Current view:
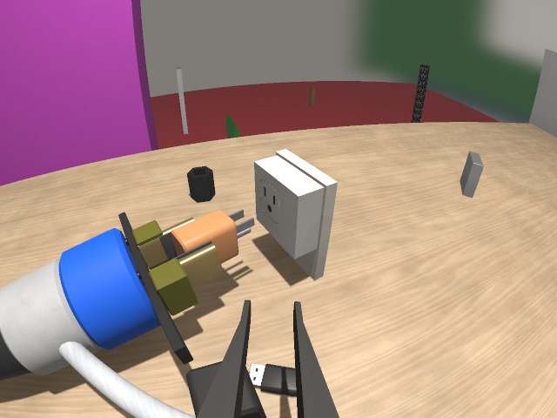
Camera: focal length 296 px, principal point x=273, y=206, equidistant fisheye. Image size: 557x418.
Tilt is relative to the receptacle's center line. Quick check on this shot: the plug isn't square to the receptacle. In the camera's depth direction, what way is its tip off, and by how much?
Away from the camera, 6°
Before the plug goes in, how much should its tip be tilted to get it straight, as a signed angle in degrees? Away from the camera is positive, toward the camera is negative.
-6°
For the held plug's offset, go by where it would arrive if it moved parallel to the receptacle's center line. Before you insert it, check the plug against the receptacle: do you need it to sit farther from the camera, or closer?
Closer
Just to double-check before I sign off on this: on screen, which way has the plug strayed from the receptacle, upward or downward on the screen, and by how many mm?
Downward, 9 mm
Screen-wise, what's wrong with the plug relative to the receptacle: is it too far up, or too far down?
It's too far down on the screen.
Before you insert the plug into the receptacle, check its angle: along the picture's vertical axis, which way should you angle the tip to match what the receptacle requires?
Down
